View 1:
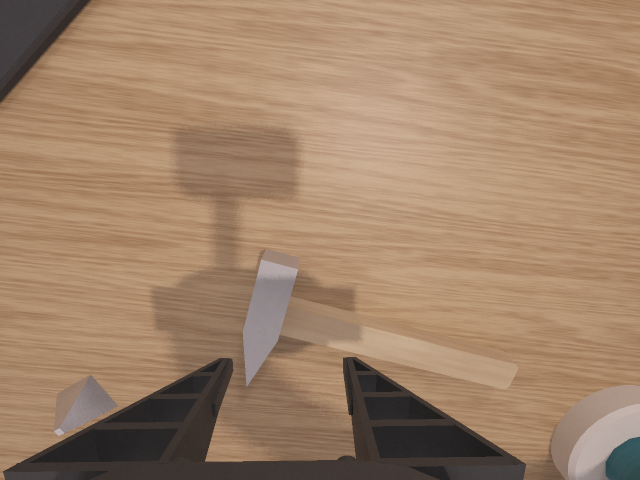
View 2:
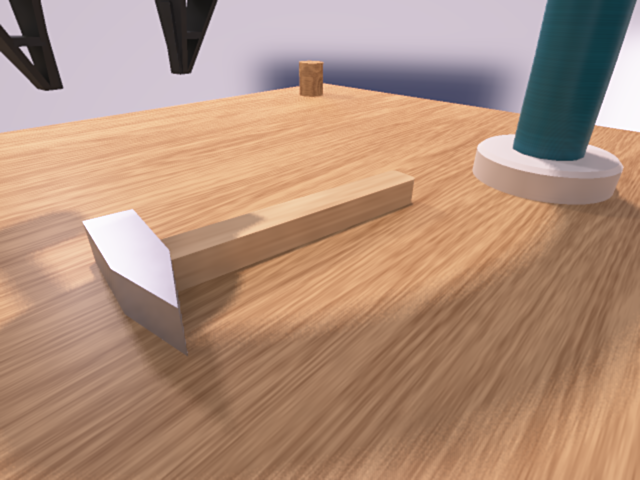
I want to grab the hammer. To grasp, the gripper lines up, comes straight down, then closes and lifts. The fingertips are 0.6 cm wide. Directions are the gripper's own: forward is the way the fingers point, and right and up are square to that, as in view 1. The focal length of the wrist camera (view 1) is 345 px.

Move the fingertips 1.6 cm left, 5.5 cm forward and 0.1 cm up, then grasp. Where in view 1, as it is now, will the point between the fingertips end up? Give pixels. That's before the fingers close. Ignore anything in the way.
(266, 302)

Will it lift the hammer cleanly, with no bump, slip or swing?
No.

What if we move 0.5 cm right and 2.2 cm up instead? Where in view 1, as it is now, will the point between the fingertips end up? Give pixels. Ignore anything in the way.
(300, 312)

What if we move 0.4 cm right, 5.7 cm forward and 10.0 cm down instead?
(303, 447)
